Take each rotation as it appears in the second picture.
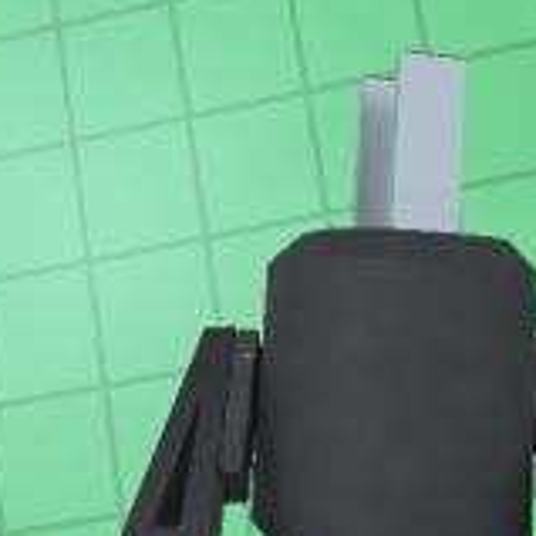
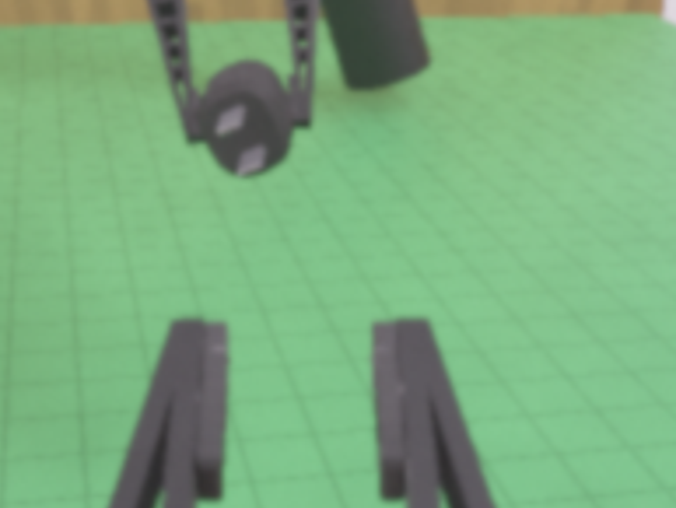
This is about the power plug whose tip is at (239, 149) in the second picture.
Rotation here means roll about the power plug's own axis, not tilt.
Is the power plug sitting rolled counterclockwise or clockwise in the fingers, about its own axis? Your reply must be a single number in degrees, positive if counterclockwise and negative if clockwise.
17
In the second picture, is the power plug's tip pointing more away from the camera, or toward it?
Toward
